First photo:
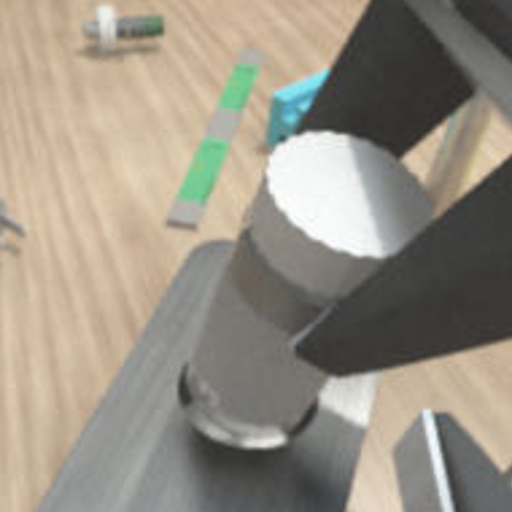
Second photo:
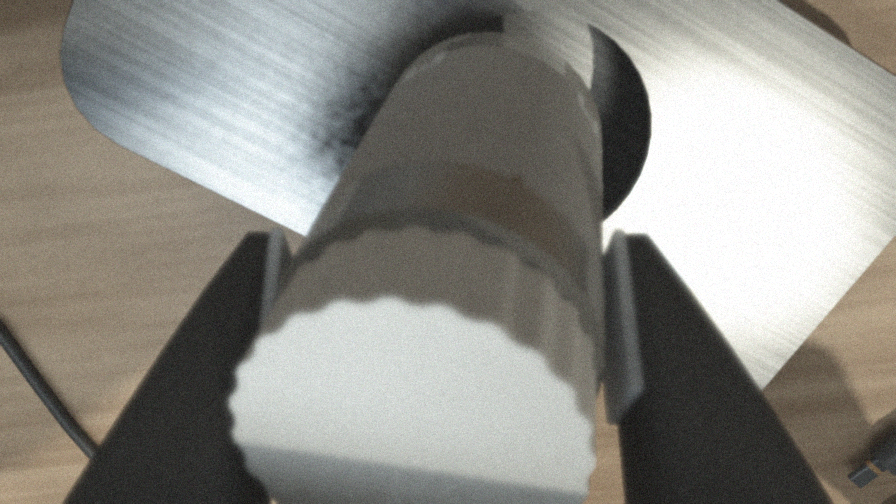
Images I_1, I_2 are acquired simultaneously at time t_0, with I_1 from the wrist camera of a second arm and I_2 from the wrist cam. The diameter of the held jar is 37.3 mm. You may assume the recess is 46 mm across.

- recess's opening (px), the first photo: [248, 389]
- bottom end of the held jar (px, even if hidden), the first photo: [246, 387]
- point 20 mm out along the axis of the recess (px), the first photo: [256, 346]
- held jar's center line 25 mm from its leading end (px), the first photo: [272, 337]
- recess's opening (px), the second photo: [529, 137]
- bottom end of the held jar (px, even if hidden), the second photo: [492, 135]
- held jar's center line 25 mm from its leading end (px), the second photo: [473, 204]
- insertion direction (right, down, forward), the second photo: [0.00, -0.42, 0.91]
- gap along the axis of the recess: 10 mm
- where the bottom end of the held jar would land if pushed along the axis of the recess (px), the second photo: [489, 119]
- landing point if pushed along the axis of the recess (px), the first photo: [242, 408]
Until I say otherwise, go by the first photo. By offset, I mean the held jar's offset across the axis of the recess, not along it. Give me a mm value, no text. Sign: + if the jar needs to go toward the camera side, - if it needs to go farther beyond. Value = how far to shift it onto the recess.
-8
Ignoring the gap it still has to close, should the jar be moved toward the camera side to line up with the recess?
No
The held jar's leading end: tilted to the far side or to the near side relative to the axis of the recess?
far side
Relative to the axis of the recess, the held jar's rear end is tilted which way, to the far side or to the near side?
near side
